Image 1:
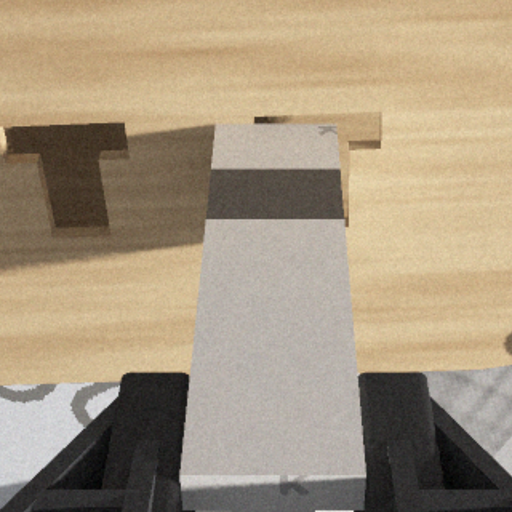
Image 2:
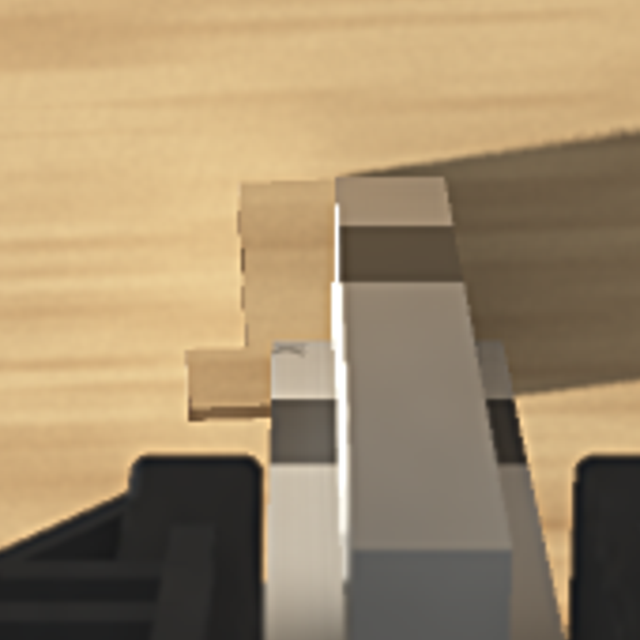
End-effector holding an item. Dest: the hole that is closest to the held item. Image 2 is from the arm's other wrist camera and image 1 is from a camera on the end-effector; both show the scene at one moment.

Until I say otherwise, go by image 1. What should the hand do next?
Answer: Turn the item 2° counterclockwise, as seen from its rear end. Move the item 5 mm right and 1 mm toward the camera. Then push it straight in.
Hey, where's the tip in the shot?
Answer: [276, 179]
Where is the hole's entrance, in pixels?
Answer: [318, 173]
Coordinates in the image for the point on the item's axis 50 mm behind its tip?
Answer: [274, 443]
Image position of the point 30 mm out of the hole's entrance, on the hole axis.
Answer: [325, 310]
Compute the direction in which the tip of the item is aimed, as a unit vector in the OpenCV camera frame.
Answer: [0.00, -0.67, 0.74]
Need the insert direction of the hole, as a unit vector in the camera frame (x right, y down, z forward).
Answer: [0.00, -0.67, 0.74]
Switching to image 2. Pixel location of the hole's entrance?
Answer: [304, 300]
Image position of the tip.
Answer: [388, 290]
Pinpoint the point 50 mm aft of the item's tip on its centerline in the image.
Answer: [418, 599]
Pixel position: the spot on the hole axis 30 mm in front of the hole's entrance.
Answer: [305, 465]
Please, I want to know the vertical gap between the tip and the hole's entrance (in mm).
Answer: 0 mm
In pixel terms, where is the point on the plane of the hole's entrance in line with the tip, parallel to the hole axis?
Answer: [387, 289]
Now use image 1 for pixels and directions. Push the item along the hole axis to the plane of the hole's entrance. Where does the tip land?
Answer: [276, 178]
